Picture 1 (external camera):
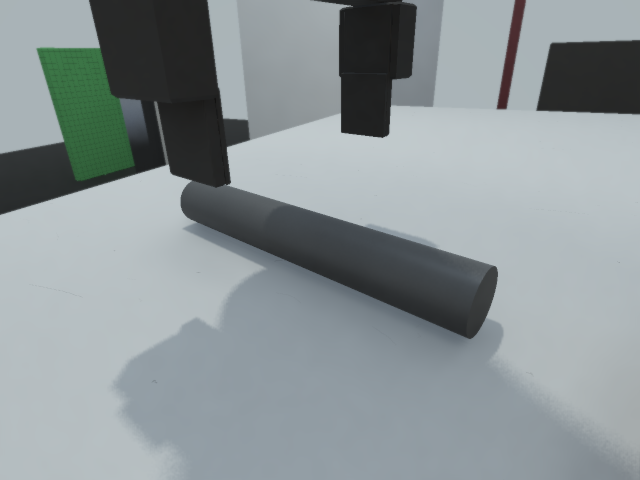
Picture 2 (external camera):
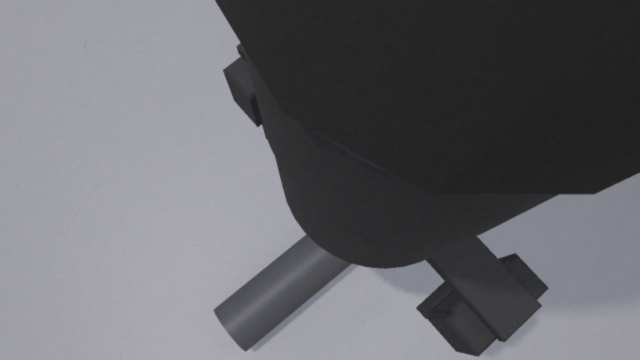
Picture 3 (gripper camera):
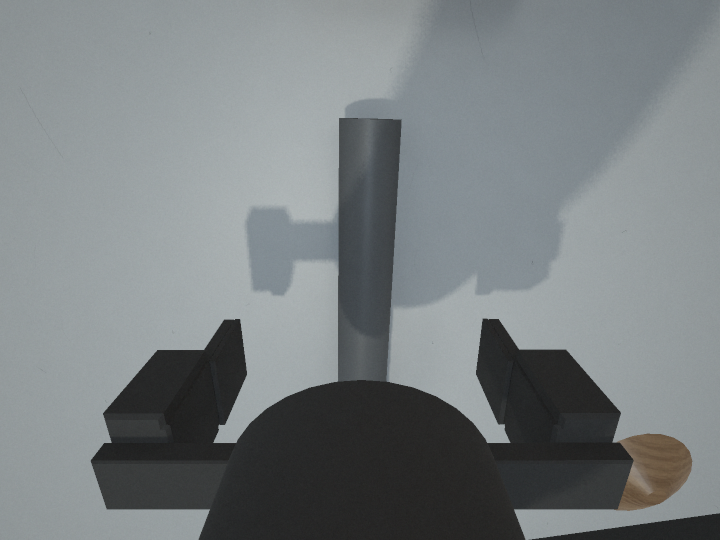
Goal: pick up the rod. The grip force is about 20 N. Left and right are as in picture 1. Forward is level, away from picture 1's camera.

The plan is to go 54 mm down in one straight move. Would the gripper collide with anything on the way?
Yes
